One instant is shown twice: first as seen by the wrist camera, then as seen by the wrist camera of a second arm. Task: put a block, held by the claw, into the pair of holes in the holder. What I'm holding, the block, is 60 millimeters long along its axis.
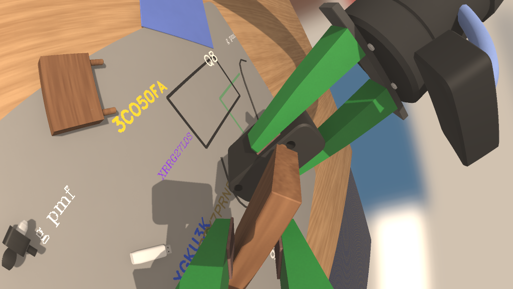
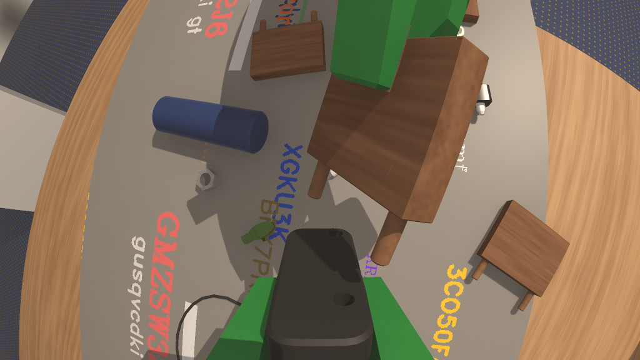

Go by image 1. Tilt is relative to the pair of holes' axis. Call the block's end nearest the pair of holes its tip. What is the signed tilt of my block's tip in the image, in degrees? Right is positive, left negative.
10°
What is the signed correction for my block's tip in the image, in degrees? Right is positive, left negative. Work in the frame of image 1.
-10°
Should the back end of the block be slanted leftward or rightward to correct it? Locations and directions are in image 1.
It should be slanted rightward.
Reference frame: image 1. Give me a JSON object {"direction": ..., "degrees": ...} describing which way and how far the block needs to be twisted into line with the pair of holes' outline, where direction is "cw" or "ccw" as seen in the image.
{"direction": "cw", "degrees": 24}
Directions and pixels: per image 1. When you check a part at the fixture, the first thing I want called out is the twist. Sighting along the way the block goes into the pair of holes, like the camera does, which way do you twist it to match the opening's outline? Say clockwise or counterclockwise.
clockwise
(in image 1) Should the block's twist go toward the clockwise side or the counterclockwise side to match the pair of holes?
clockwise
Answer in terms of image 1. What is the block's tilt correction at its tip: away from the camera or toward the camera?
The tip needs 15° toward the camera.
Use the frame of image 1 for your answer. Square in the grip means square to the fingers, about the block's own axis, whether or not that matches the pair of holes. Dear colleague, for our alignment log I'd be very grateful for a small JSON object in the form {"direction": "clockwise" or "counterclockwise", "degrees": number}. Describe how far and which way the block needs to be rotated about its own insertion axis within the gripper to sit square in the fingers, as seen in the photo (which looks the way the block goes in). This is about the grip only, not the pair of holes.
{"direction": "counterclockwise", "degrees": 21}
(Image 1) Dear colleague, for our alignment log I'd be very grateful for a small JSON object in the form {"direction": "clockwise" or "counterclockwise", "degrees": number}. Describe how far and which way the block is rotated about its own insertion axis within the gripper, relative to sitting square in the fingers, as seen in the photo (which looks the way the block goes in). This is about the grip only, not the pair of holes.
{"direction": "clockwise", "degrees": 21}
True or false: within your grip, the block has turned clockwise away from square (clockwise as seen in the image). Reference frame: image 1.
True
